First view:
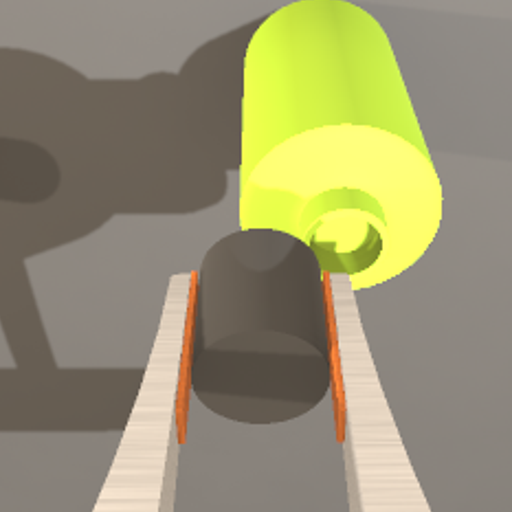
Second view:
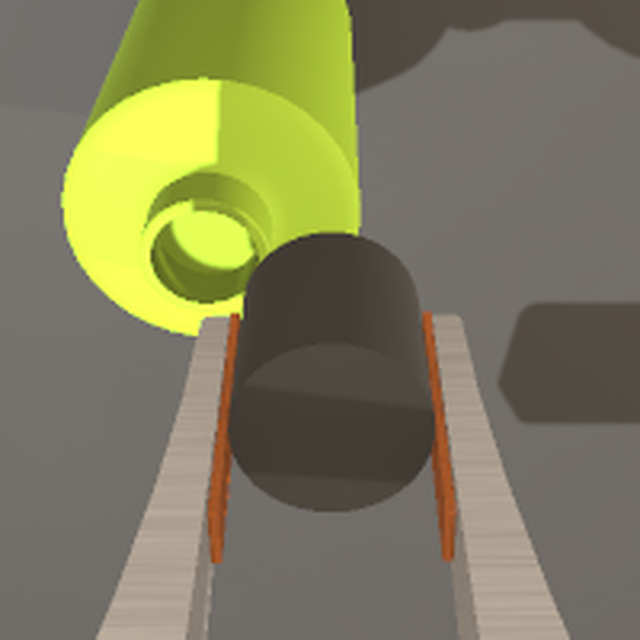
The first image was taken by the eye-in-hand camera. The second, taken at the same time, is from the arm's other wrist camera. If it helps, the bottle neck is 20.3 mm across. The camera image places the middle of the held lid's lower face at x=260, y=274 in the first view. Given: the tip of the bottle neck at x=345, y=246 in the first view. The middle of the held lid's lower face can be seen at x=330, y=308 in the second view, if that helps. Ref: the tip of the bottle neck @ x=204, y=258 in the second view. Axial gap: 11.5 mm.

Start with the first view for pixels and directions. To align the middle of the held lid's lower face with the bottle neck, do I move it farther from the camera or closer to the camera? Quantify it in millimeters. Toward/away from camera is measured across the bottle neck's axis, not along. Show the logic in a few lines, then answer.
The first view: leading end at x=260, y=274, bottle neck at x=345, y=246
The second view: leading end at x=330, y=308, bottle neck at x=204, y=258
Let g be the gap along the axis, d the offset away from the first view's camera, and s the offset to the right in the first view
s ≈ -19.2 mm
In the first view it looks 3.1 mm out along the axis: 0.61 g + 0.79 d + 0.07 s = 3.1
In the second view it looks 4.1 mm out along the axis: 0.54 g - 0.81 d + 0.24 s = 4.1
Solving: g = 11.4 mm, d = -3.2 mm
Answer: 3.2 mm farther
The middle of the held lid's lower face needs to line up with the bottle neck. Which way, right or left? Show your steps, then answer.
Leading end at x=260, y=274, bottle neck at x=345, y=246
Gap along the axis ≈ 11.5 mm
Pushed straight on, it lands at x=260, y=241
Its miss has a component of 85.0 px left
Scale that way ≈ 4.43 px/mm
Offset = 85.0 / 4.43 = 19.2 mm
Answer: right
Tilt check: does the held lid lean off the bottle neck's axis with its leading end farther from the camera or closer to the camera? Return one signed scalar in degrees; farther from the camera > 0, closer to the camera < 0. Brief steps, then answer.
If it were straight, the held lid would be seen about 39° from end-on
It's seen about 42° from end-on
Its tail end leans 42 - 39 = 3° farther from the camera, so its leading end points closer to the camera
Answer: -3
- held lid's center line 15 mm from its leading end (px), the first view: x=260, y=325
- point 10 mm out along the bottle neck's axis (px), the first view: x=350, y=274
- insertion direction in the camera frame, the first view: [-0.01, -0.54, 0.84]
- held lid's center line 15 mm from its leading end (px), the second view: x=331, y=367
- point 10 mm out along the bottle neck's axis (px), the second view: x=198, y=294
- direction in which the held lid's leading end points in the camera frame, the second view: [-0.01, -0.43, 0.90]
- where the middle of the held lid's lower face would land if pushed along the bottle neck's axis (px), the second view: x=330, y=266
